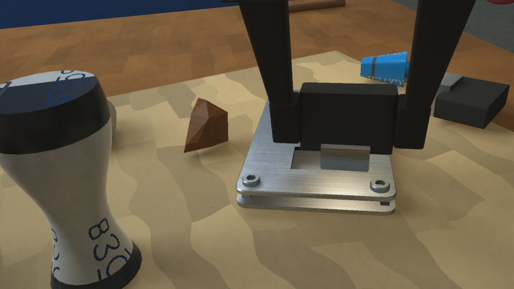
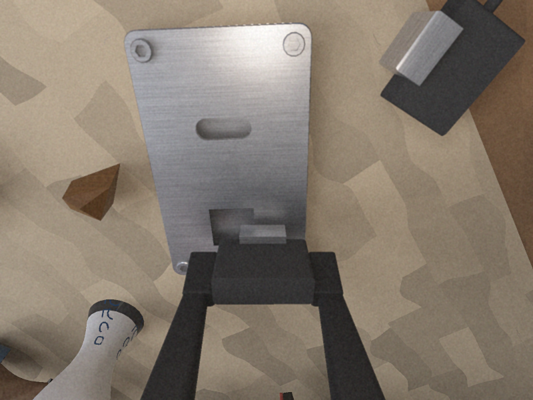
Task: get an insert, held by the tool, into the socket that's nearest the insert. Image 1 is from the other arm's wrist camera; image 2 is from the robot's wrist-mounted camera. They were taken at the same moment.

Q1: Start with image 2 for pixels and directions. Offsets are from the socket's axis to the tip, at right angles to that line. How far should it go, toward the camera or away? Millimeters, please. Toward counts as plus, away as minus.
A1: +4 mm

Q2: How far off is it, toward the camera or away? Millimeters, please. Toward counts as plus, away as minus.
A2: -4 mm

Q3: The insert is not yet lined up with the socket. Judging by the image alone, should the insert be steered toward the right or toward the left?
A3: Toward the left

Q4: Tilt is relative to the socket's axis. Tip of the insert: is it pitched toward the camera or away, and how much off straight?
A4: Away, 3°
